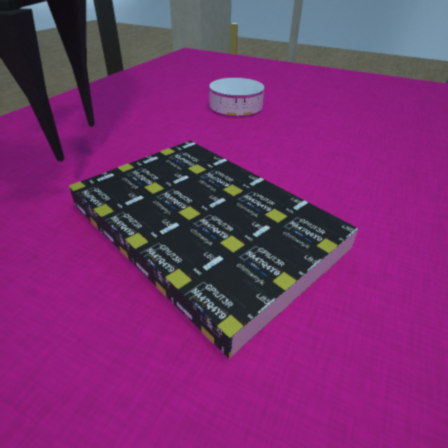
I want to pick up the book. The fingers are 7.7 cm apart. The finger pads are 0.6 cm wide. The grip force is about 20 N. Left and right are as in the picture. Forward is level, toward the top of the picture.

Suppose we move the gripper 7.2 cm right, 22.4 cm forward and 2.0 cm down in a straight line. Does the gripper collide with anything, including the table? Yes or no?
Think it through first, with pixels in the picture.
Path of the gripper's tip: (78, 141) to (172, 92)
Height above the table: 3.8 cm to 1.9 cm
Nothing is in the way.
Answer: No
